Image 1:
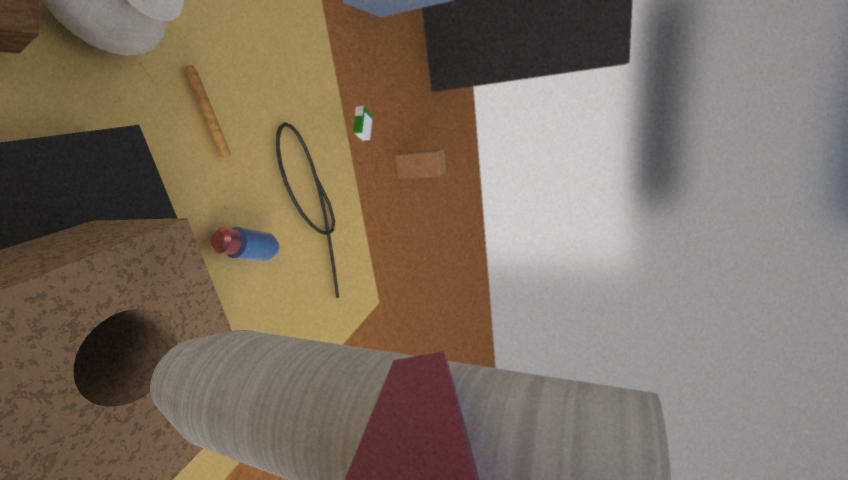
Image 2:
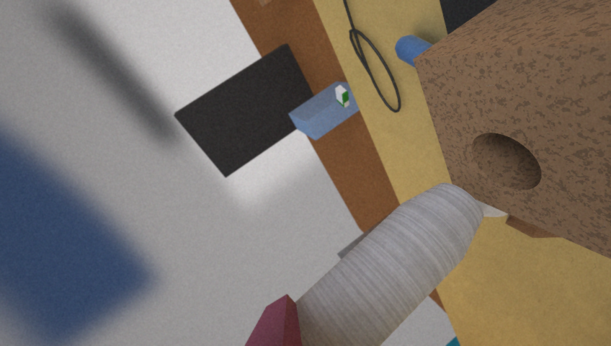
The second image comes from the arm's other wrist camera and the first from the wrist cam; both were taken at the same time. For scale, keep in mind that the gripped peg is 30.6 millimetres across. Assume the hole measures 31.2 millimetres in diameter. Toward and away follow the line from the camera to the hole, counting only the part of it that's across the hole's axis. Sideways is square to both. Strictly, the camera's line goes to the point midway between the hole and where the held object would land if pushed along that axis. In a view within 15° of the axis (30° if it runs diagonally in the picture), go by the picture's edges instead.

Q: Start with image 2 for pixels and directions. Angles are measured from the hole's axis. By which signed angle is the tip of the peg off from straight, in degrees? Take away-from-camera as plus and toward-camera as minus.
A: +2°

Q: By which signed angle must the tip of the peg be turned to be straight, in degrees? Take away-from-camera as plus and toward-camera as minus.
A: -2°

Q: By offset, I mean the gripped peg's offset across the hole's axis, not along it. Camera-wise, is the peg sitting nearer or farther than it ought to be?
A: nearer

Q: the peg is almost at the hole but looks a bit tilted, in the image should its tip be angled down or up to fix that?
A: its tip should be angled down.

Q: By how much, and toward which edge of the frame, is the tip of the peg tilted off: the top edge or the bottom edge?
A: 5° toward the top edge

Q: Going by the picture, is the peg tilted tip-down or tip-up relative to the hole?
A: tip-up
